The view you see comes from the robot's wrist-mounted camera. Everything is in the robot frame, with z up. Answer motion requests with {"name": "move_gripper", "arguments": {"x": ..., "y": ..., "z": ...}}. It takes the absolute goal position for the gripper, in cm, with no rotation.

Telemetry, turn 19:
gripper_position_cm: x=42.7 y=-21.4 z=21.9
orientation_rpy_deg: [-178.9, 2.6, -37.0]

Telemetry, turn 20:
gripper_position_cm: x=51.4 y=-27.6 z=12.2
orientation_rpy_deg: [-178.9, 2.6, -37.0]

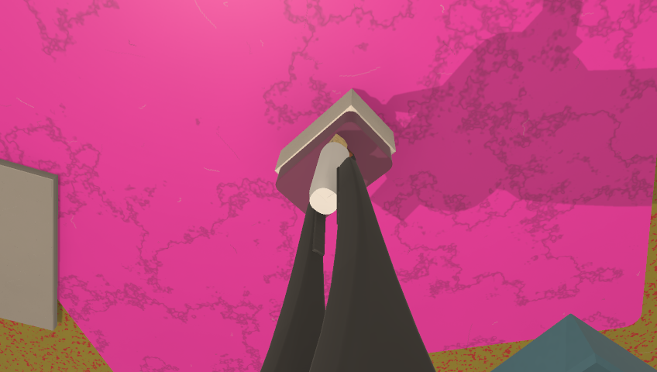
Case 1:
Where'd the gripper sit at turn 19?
x=42.7 y=-21.4 z=21.9
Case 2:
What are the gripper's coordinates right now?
x=51.4 y=-27.6 z=12.2
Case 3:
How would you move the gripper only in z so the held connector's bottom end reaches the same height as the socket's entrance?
{"name": "move_gripper", "arguments": {"x": 51.4, "y": -27.6, "z": 12.0}}
